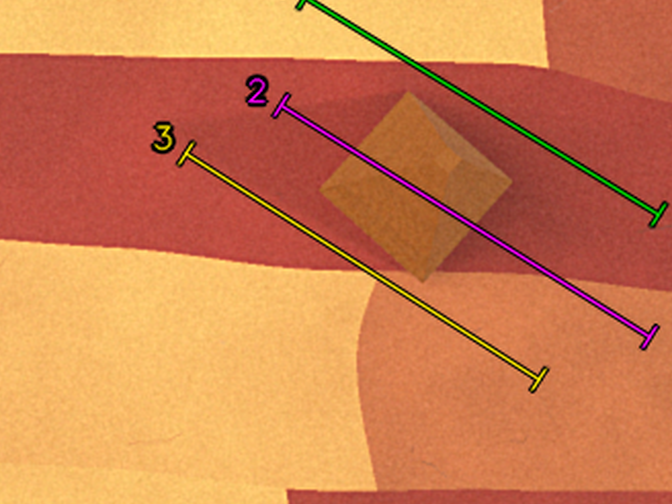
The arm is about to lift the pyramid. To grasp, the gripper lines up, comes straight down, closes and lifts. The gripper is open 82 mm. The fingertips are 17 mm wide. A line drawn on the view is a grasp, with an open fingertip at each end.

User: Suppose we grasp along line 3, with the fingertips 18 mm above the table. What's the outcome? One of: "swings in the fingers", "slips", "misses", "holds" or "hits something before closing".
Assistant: misses
